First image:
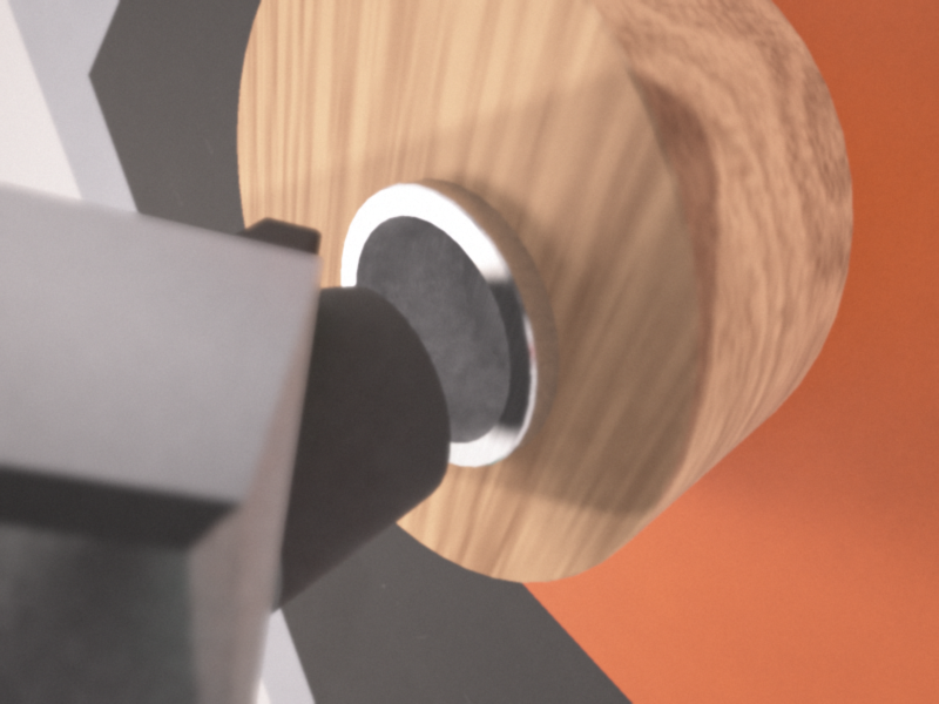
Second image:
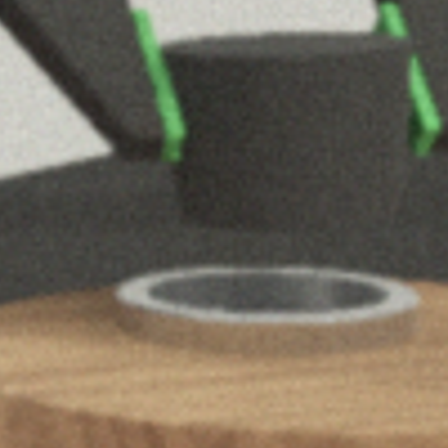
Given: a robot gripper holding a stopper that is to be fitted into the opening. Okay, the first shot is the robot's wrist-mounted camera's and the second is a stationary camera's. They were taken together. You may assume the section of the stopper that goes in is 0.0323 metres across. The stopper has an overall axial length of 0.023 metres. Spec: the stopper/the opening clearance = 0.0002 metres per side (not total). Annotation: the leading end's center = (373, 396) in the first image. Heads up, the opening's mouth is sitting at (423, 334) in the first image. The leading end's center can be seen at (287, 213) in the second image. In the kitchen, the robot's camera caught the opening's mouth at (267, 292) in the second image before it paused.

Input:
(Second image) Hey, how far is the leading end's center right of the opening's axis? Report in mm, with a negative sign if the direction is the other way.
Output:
2.5
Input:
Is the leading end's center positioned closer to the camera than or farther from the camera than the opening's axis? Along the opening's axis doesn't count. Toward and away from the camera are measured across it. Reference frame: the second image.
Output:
Farther
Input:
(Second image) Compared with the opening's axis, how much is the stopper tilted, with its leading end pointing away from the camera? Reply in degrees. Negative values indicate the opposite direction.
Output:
1
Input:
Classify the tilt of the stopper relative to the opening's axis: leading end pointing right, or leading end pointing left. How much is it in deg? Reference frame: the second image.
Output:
2° right
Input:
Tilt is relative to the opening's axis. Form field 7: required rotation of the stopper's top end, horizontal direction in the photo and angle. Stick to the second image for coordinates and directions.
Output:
Right, 2°
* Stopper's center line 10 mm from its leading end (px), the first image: (305, 423)
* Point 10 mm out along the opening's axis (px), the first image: (362, 357)
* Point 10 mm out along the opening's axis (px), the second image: (268, 218)
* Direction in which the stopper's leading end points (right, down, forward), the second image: [0.03, 0.98, 0.21]
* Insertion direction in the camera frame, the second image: [0.00, 0.98, 0.20]
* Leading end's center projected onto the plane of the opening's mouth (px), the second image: (286, 286)
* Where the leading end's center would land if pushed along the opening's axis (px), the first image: (432, 370)
